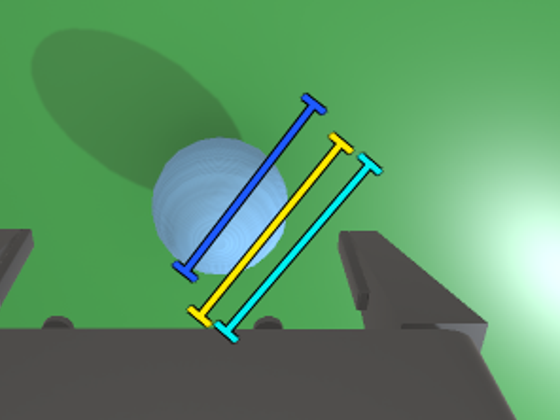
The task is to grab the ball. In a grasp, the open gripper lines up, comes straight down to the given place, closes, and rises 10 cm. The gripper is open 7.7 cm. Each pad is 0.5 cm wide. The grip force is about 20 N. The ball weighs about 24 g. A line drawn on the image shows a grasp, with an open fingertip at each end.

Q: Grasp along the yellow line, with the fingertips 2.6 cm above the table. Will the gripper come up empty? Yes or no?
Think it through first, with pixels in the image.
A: Open fingertips: (199, 316) and (341, 143)
Way in: clear.
The fingers overlap it by 1.1 cm from their tips.
They meet a corner or a slope.
That's too steep for friction to hold.
Answer: Yes
